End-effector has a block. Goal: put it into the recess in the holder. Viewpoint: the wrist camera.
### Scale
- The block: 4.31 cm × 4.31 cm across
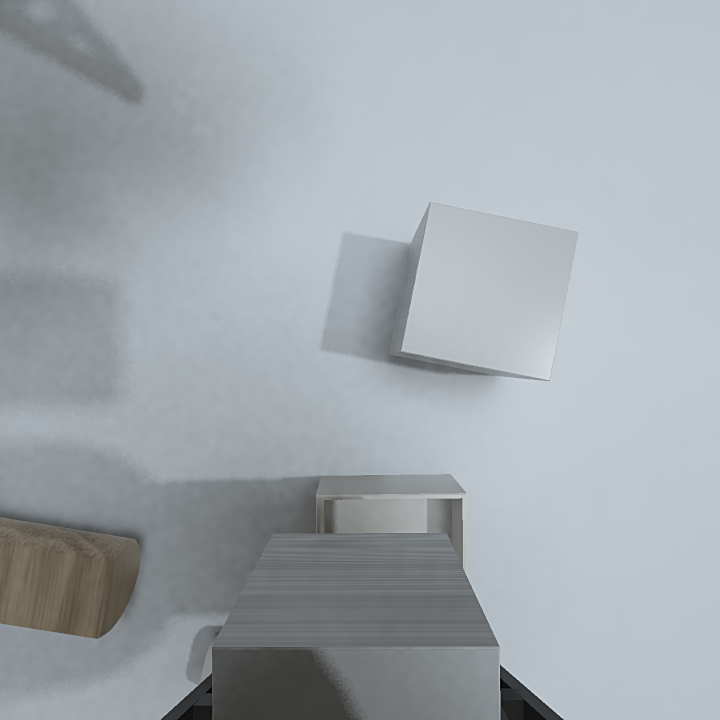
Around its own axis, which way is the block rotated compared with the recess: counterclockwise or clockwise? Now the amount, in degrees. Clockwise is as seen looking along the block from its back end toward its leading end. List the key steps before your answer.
Across its leading end, its midline runs from (274, 619) to (447, 619)
Matched to the recess, that would run from (274, 619) to (447, 619)
So it's rolled about 0°
So: 0 deg
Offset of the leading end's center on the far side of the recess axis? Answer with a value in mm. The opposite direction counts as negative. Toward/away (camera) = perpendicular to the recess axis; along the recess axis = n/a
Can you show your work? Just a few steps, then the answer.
Leading end at (360, 619), recess at (392, 570)
Gap along the axis ≈ 33.7 mm
Pushed straight in, it lands at (359, 559)
Its miss has a component of 14.1 px toward the camera
Scale that way ≈ 3.09 px/mm
Offset = 14.1 / 3.09 = 4.6 mm
So: -4.6
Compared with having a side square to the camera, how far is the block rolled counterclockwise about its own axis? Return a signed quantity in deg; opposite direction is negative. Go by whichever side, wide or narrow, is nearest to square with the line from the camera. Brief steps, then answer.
Across its leading end, its midline runs from (274, 619) to (447, 619)
Square to the camera, that would run from (274, 616) to (447, 622)
So it's rolled about 2° counterclockwise
So: 2
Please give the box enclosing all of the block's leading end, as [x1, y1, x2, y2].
[273, 532, 448, 706]
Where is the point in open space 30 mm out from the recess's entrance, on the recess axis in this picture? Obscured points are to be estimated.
(401, 624)
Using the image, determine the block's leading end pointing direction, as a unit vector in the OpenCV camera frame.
[0.01, 0.00, 1.00]
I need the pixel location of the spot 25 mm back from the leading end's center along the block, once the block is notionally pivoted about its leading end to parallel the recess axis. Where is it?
(361, 693)
